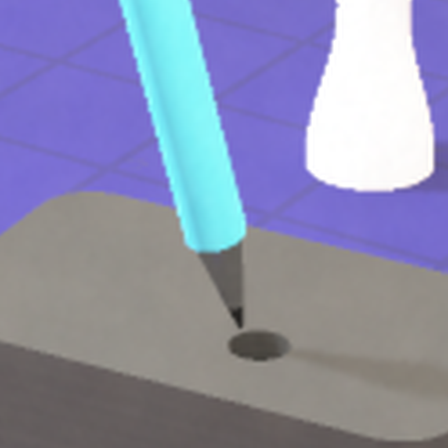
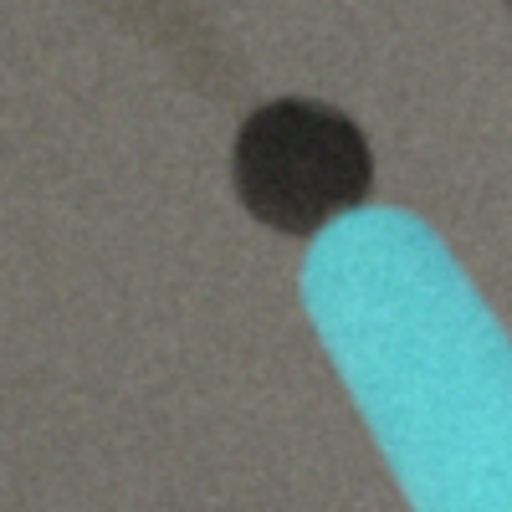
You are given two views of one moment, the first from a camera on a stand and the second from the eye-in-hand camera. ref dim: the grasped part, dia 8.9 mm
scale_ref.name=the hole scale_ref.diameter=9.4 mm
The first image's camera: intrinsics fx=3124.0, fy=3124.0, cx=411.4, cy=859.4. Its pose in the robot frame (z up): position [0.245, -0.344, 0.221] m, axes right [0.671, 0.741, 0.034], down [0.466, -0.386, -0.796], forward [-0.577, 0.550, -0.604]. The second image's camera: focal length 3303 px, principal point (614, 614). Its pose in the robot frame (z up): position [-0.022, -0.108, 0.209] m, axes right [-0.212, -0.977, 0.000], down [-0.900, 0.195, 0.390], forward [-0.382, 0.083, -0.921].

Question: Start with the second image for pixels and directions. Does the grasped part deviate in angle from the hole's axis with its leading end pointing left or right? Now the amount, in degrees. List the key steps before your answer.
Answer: Leading end at (331, 206)
50 mm back along its center line: (497, 475)
If it were straight, that would be at (252, 483)
The difference has a component of 232.1 px right
At about 19.95 px/mm, that's 232.1 / 19.95 = 11.6 mm
Its back end leans asin(11.6 / 50) = 13° that way, so its leading end points left
=> Left, 13°
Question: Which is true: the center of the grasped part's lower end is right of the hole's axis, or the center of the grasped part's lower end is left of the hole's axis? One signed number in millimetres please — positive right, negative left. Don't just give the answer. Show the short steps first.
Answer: Leading end at (331, 206), hole at (301, 167)
Gap along the axis ≈ 2.7 mm
Pushed straight in, it lands at (334, 195)
Its miss has a component of 40.0 px right
Scale that way ≈ 15.6 px/mm
Offset = 40.0 / 15.6 = 2.6 mm
=> +2.6
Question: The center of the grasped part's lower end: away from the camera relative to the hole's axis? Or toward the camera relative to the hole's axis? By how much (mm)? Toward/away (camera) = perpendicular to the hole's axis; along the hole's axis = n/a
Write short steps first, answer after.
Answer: The second image: leading end at (331, 206), hole at (301, 167)
The first image: leading end at (240, 326), hole at (259, 345)
Let g be the gap along the axis, d the offset away from the second image's camera, and s the offset to the right in the second image
s ≈ 2.6 mm
In the second image it looks 1.8 mm out along the axis: 0.28 g + 0.96 d - 0.02 s = 1.8
In the first image it looks 2.7 mm out along the axis: 0.88 g + 0.46 d - 0.08 s = 2.7
Solving: g = 2.7 mm, d = 1.1 mm
=> Away, 1.1 mm
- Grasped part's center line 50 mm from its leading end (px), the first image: (161, 26)
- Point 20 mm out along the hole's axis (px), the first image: (259, 221)
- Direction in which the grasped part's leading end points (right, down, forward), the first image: [0.18, 0.71, 0.69]
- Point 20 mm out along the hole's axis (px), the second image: (271, 257)
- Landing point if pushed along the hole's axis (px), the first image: (240, 343)
